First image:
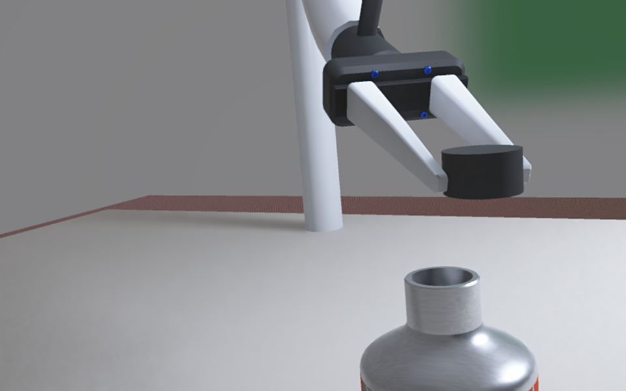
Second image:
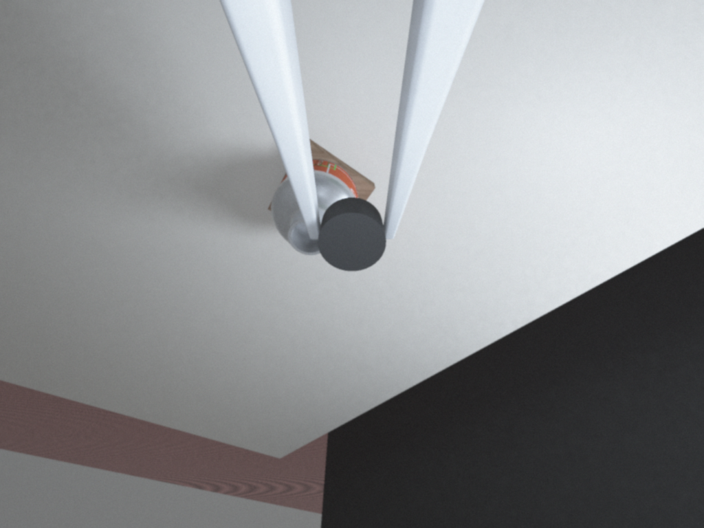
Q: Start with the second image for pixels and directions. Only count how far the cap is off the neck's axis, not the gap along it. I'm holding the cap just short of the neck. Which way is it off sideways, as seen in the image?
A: Right.

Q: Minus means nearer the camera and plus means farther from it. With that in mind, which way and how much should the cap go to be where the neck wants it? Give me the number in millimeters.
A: +30.9 mm

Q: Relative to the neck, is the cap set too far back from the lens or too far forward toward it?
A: Too far forward toward the lens, 30.9 mm.

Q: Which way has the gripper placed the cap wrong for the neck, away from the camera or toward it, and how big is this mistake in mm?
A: Toward the camera, 30.9 mm.
